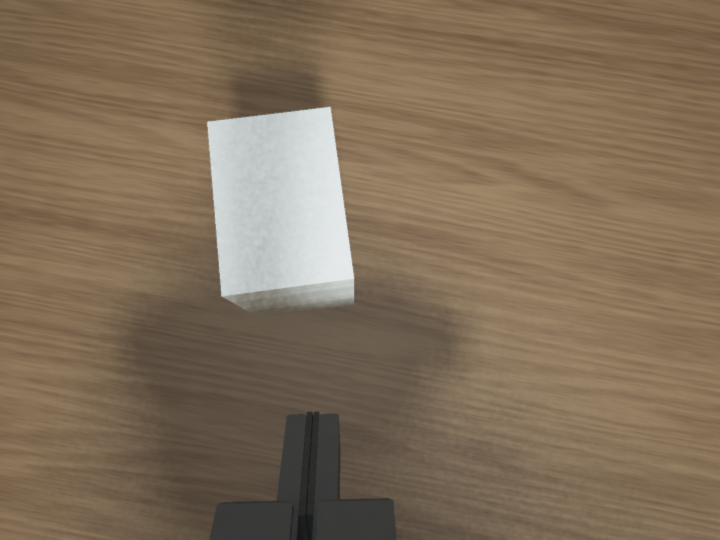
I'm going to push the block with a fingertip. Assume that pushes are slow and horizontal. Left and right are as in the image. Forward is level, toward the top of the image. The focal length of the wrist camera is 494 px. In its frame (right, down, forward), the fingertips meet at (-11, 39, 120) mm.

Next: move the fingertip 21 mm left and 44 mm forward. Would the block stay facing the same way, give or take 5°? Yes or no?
No
